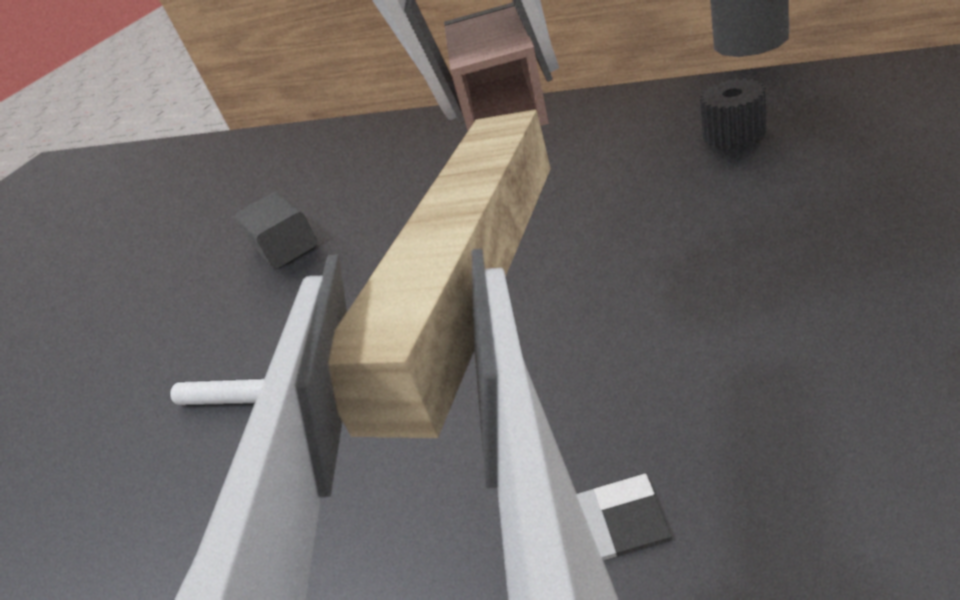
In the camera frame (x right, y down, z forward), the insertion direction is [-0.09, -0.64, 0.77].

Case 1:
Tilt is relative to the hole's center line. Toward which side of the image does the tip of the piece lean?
Right
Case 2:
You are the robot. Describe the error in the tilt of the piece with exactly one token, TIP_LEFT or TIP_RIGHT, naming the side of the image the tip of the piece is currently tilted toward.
TIP_RIGHT
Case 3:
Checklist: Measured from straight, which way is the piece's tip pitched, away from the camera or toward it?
The tip is pitched 7° away from the camera.
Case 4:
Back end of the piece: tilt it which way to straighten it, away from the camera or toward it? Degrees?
Away from the camera, 7°
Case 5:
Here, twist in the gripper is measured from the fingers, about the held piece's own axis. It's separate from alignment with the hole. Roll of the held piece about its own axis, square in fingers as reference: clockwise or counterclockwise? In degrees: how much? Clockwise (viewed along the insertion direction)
counterclockwise, 16°
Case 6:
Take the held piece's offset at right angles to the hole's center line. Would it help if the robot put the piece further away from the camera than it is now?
No
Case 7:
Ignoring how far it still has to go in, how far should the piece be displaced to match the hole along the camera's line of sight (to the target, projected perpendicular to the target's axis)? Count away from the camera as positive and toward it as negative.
-3 mm
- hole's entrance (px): (501, 97)
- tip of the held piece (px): (513, 144)
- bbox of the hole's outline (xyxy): [461, 57, 539, 134]
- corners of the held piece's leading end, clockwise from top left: (476, 120), (536, 109), (550, 168), (492, 176)
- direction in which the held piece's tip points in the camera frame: [0.27, -0.60, 0.76]
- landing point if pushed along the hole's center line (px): (503, 105)
